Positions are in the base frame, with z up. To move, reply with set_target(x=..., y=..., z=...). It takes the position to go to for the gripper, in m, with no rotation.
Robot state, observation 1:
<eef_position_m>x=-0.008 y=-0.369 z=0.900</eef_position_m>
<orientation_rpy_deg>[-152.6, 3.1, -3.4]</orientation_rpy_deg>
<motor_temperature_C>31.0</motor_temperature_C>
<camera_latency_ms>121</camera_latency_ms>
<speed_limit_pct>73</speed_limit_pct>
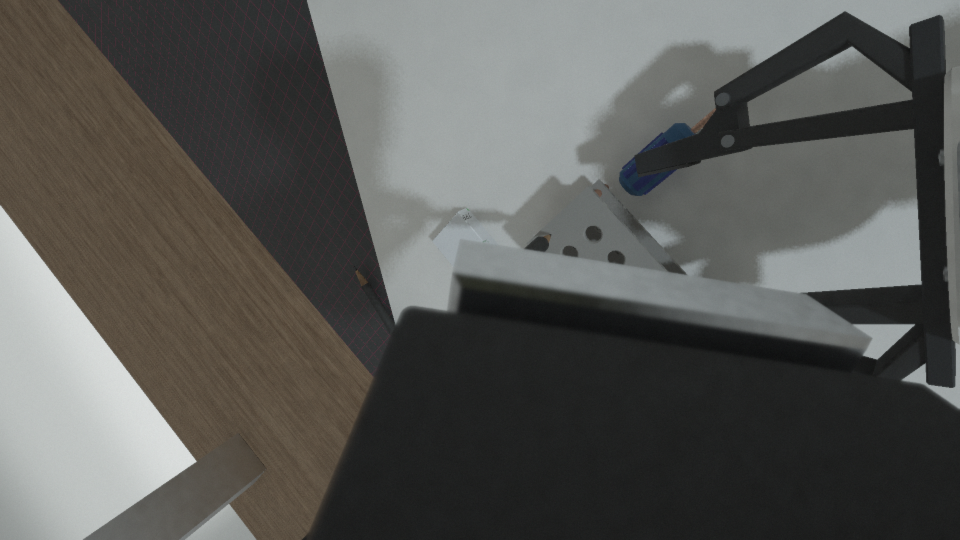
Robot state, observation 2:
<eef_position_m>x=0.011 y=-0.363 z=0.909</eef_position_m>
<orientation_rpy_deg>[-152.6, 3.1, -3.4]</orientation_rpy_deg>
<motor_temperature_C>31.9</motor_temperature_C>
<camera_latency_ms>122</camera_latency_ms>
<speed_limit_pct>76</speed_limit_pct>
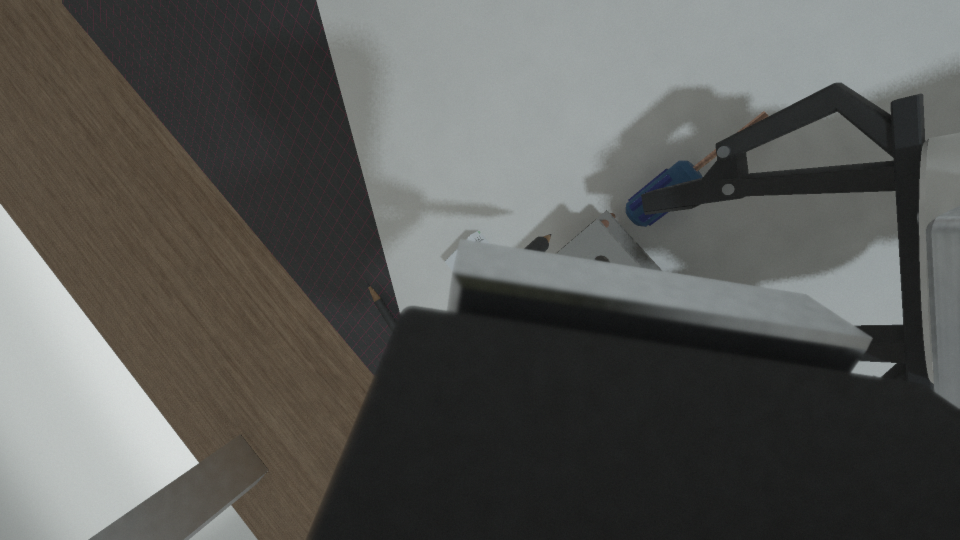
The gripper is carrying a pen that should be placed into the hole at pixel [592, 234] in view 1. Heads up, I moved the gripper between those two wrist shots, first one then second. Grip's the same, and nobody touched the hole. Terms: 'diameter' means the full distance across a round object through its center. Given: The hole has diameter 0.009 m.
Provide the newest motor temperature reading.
31.9 C
